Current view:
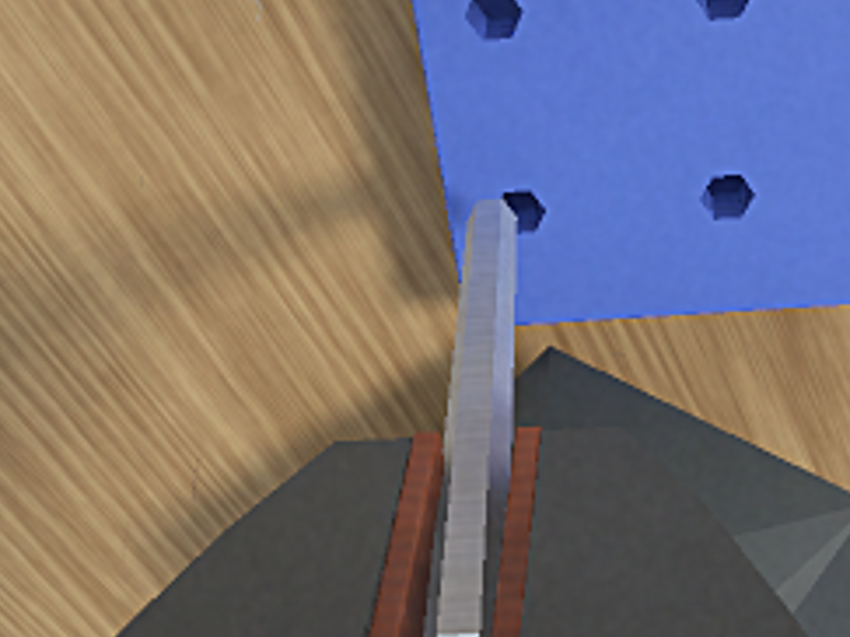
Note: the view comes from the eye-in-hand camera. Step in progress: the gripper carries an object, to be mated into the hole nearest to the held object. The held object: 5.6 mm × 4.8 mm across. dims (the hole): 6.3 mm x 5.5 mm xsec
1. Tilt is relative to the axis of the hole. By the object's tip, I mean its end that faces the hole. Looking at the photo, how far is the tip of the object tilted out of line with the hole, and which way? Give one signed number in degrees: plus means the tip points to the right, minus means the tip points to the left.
-3°
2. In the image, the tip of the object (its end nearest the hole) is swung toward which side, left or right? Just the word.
left
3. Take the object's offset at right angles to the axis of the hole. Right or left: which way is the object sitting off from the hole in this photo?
left
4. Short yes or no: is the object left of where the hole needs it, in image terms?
Yes
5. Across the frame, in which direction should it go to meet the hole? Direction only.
right
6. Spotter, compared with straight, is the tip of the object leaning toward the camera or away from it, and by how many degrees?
Away from the camera, 4°
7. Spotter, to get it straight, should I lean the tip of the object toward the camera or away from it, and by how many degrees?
Toward the camera, 4°
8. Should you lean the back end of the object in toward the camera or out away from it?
away
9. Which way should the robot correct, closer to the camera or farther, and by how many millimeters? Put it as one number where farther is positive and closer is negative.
+2.0 mm
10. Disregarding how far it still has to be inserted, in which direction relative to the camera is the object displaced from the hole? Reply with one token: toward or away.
toward
